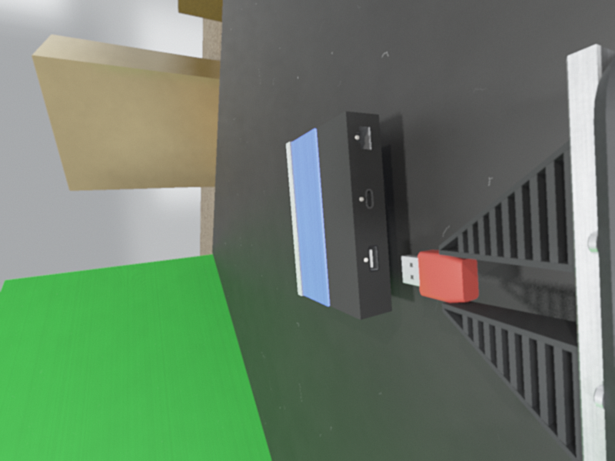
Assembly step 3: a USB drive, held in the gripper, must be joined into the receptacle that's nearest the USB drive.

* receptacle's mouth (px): (373, 258)
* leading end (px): (405, 268)
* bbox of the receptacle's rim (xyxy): [369, 246, 378, 270]
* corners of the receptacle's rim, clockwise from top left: (369, 247), (376, 246), (378, 269), (370, 270)
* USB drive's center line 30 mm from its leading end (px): (466, 279)
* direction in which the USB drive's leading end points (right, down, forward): [-0.45, 0.00, 0.89]
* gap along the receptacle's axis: 29.9 mm
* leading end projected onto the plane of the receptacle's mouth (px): (364, 261)
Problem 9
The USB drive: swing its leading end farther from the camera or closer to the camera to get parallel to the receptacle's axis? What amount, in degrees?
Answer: 0°
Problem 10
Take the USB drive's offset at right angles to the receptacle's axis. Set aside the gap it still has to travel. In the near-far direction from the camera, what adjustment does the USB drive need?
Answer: Move it farther from the camera.
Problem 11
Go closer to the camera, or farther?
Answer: Farther.
